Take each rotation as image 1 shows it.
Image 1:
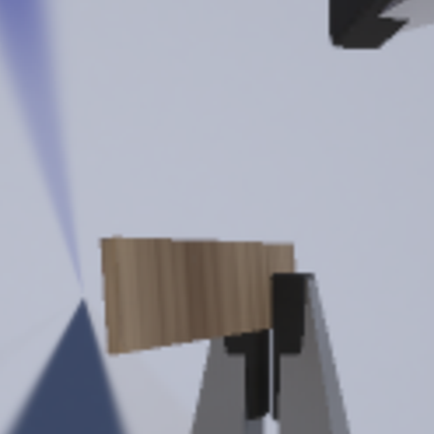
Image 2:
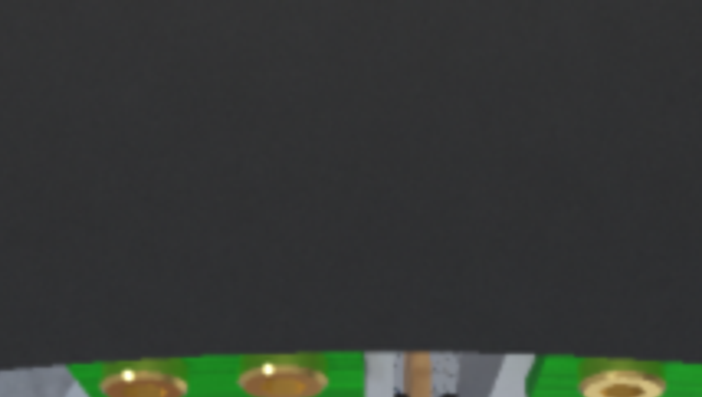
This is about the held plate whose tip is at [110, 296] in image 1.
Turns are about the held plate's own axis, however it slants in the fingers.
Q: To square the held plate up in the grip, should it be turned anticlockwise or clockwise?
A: Clockwise
